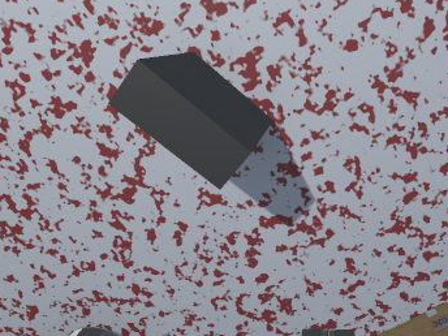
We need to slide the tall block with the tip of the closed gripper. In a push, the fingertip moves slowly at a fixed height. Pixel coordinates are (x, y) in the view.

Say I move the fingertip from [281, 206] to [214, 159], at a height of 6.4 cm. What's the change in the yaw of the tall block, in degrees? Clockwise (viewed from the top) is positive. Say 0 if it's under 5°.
13
